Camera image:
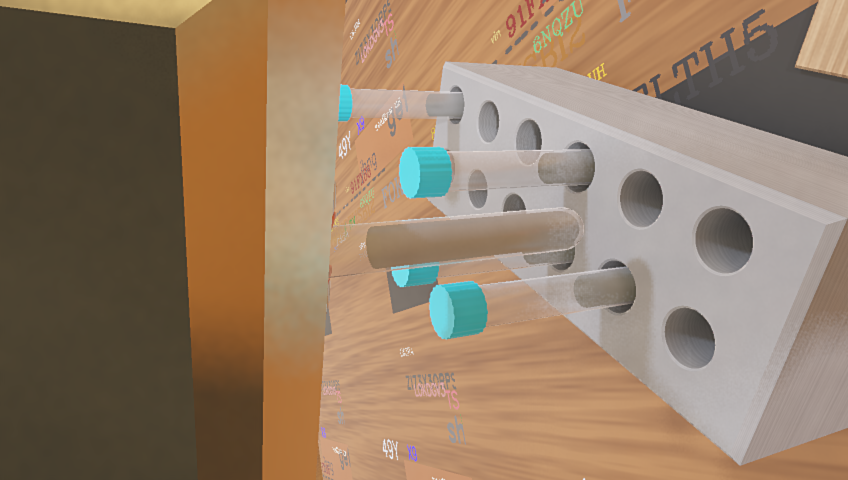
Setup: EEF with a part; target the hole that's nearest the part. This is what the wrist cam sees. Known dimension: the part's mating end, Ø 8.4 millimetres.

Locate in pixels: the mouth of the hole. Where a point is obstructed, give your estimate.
[639, 199]
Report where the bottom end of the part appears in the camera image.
[578, 227]
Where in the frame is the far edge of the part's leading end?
[572, 227]
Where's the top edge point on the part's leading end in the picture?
[577, 217]
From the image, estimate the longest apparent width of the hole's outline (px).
57 px
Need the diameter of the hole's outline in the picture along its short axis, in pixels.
43 px
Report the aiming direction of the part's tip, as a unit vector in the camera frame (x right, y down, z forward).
[0.90, -0.09, 0.42]
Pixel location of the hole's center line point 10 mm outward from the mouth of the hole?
[601, 201]
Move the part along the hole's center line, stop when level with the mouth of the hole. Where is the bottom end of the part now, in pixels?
[640, 221]
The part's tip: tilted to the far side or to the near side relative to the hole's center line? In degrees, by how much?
Near side, 0.3°
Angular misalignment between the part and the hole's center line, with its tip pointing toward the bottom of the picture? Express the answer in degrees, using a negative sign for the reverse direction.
-0.6
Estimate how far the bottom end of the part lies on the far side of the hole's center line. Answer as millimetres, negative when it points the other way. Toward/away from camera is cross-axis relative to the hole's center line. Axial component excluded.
0.2
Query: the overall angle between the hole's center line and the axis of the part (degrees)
0.7°
